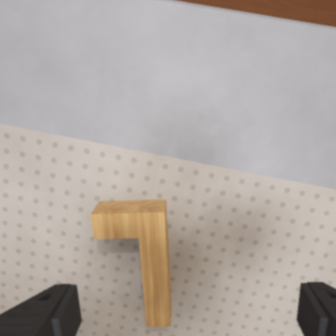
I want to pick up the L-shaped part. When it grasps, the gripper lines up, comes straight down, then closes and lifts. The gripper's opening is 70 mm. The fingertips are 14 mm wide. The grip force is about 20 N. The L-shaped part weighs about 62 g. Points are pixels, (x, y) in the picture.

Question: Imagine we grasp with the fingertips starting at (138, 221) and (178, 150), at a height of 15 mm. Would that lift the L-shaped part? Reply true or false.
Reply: false
